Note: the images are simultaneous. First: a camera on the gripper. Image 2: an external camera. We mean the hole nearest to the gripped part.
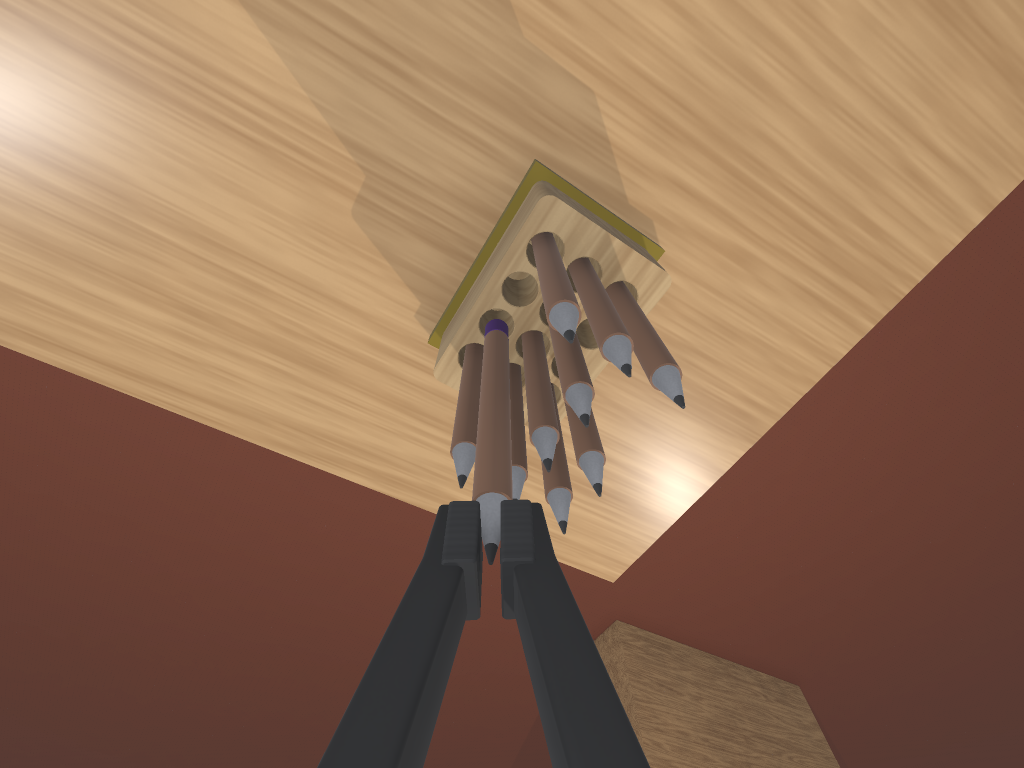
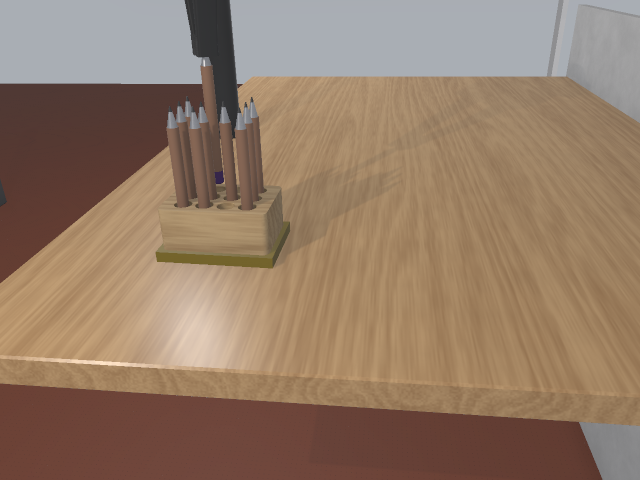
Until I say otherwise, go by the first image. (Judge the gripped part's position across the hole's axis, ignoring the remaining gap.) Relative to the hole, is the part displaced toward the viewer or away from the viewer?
Toward the viewer
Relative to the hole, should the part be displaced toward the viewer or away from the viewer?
Away from the viewer
